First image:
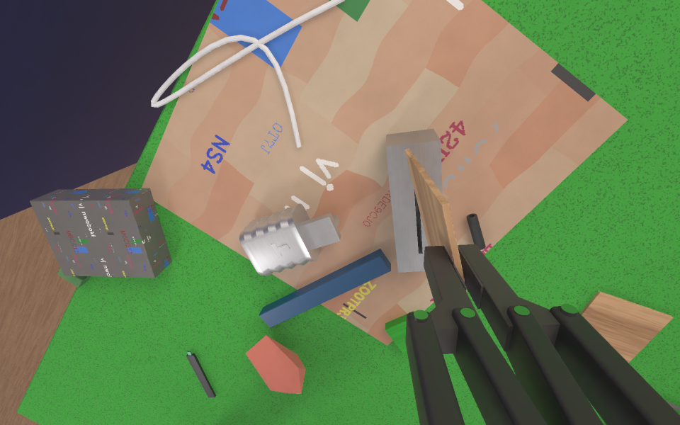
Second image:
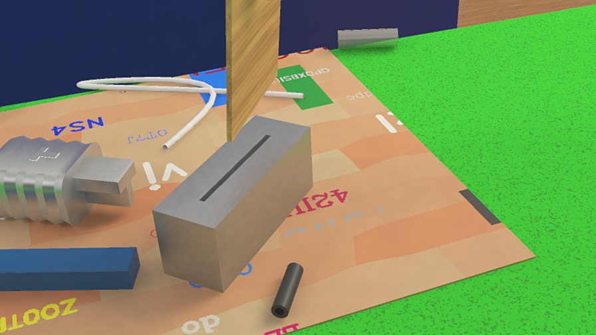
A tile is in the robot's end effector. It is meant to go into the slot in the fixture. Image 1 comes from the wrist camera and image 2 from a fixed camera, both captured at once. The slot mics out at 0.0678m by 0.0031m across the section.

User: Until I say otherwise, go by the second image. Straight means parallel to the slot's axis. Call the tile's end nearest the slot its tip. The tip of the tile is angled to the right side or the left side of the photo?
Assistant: It is angled to the left side.
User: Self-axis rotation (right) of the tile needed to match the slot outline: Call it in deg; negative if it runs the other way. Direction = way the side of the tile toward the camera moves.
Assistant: -9
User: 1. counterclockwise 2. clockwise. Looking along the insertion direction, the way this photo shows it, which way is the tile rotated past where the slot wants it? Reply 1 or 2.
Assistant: 1
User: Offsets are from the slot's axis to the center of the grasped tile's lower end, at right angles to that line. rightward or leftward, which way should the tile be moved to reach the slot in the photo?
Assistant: leftward
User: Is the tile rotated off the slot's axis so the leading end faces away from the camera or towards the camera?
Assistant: away
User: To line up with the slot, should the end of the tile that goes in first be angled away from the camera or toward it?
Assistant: toward
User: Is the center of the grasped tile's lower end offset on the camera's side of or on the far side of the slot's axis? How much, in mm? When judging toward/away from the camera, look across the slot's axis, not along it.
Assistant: far side, 18 mm
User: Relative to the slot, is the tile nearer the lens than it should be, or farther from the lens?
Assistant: Farther
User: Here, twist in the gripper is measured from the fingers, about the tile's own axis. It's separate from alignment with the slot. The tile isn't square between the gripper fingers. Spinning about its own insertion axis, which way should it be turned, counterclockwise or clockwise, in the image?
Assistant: clockwise
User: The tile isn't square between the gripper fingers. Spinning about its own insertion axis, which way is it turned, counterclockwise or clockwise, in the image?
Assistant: counterclockwise
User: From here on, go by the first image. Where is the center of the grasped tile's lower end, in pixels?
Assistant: (418, 198)
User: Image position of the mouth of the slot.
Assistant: (417, 213)
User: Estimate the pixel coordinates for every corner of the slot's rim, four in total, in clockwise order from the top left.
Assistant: (412, 168), (417, 167), (422, 253), (418, 253)
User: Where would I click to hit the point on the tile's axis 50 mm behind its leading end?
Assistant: (439, 237)
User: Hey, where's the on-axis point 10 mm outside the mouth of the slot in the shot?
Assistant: (419, 218)
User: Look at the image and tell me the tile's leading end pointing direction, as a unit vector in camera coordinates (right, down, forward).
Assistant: [0.00, -0.42, 0.91]
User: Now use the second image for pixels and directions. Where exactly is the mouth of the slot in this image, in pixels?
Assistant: (237, 166)
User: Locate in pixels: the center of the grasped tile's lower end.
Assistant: (253, 106)
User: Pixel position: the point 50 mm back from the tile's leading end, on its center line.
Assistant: (255, 20)
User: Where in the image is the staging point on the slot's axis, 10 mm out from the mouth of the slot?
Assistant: (235, 149)
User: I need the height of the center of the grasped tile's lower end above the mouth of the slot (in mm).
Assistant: 25 mm
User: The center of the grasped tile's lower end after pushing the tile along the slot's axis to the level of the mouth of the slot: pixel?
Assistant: (257, 146)
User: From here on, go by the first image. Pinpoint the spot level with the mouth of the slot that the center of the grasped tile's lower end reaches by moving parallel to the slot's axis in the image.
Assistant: (416, 185)
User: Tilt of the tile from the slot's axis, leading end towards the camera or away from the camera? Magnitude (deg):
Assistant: towards, 2 degrees
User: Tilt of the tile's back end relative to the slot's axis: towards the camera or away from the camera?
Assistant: away
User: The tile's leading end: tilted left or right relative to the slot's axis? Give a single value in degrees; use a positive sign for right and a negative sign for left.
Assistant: -7
